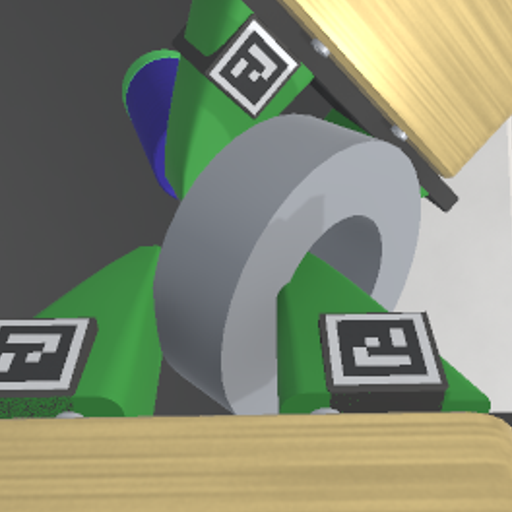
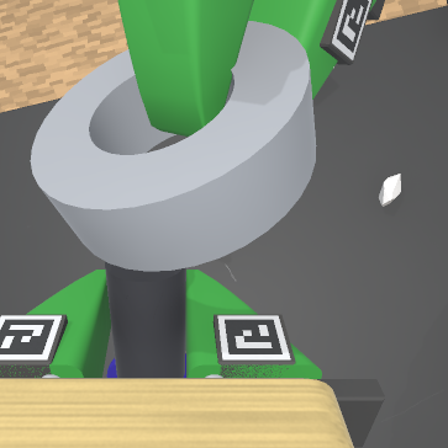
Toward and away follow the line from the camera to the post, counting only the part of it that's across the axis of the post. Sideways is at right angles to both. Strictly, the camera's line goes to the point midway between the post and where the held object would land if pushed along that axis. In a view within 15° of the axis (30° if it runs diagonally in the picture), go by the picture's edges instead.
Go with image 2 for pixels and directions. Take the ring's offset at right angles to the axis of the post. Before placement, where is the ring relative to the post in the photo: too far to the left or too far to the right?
It's too far to the right.

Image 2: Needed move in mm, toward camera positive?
-6 mm

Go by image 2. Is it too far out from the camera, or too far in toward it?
Too far in toward the camera, 6 mm.

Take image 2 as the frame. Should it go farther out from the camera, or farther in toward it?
Farther out from the camera, 6 mm.

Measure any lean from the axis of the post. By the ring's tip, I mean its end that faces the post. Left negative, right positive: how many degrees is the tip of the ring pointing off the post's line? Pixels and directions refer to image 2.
19°

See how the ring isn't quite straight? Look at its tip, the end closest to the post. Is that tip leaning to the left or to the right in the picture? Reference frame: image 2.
Right

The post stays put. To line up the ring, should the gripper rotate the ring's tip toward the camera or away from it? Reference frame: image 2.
Rotate the tip 21° toward the camera.
